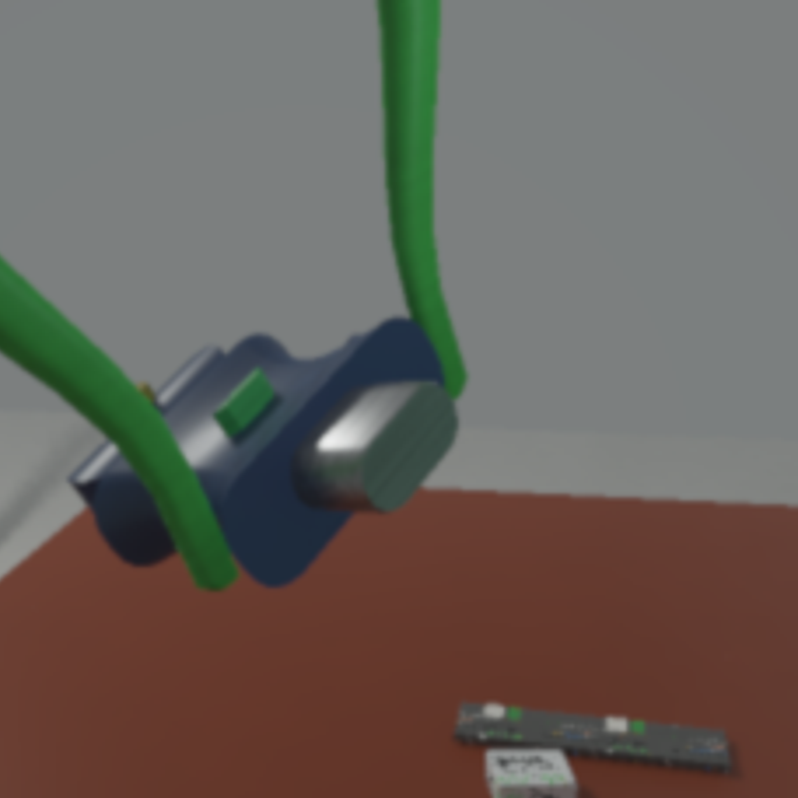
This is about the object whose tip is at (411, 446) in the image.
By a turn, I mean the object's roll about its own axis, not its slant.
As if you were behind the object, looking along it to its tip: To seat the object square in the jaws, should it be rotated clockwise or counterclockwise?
Counterclockwise
